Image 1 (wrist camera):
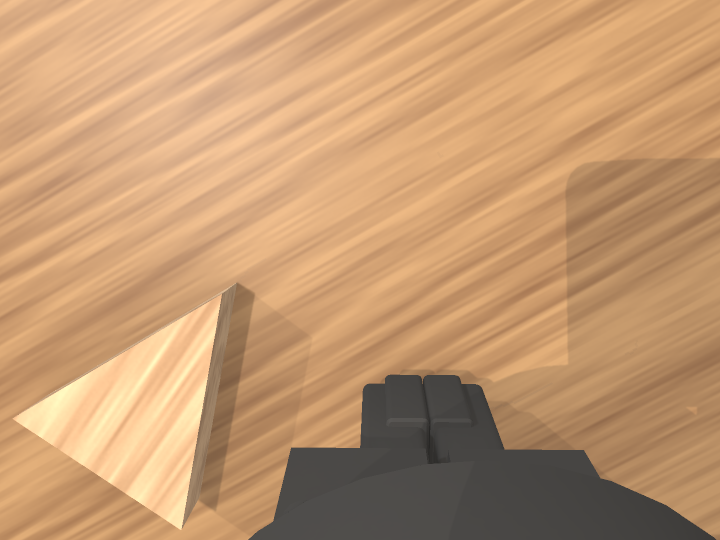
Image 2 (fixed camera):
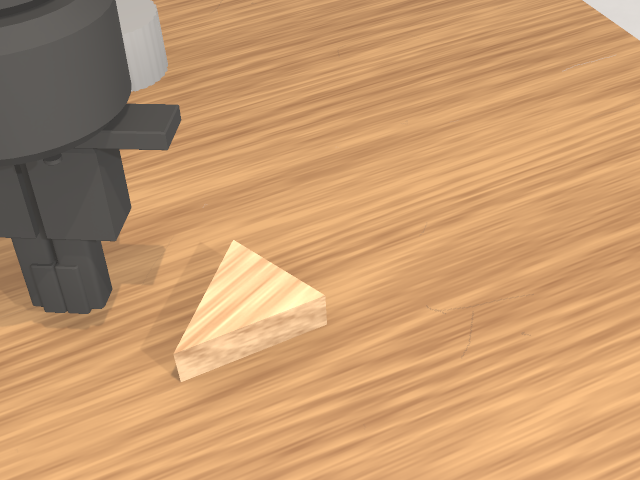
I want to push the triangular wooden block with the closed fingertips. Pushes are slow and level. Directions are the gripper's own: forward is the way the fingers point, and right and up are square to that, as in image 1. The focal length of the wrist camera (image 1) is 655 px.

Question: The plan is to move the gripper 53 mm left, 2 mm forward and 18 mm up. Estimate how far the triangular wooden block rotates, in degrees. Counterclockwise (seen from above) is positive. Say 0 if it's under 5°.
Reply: 47
